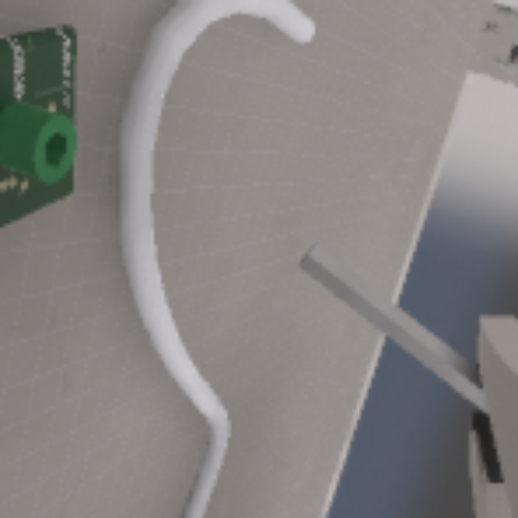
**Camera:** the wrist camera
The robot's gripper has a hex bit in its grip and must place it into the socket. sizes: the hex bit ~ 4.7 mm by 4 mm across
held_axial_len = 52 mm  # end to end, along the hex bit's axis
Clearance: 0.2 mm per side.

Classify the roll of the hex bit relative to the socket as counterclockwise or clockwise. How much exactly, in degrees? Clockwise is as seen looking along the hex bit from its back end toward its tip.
Unclear from this view: probably between 8.0° clockwise and 33.0° counterclockwise. I'd look again from closer, or from another side.
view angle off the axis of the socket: 57.1°

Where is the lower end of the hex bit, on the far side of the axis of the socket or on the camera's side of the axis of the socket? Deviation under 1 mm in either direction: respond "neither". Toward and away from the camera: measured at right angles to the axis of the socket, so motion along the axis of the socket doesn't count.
far side

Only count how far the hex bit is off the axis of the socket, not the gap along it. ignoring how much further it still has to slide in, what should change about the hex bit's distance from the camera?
make it closer
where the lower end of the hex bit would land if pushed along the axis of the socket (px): (75, 170)

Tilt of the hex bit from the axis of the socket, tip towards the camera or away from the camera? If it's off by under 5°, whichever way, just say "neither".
towards

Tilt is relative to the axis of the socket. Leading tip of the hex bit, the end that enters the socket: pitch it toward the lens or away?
Away
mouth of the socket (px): (56, 149)

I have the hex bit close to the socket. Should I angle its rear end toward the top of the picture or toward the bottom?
Top

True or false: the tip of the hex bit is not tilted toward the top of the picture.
False
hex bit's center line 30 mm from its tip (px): (475, 386)
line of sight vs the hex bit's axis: 84.4°
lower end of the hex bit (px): (307, 254)
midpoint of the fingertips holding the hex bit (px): (490, 387)
